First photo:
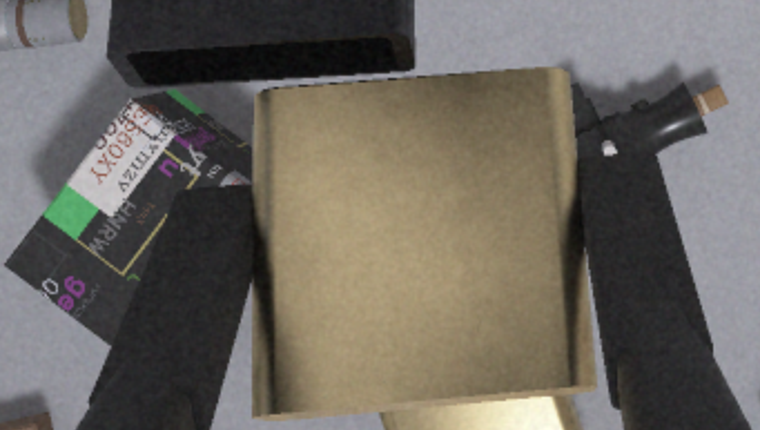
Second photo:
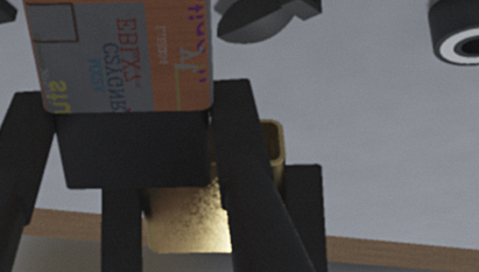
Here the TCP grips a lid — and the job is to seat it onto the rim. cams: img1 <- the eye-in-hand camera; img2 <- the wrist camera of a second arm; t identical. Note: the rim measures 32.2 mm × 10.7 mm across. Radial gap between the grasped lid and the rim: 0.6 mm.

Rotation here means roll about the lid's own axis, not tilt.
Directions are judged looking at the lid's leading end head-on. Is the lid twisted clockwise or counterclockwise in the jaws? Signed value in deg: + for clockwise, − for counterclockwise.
0
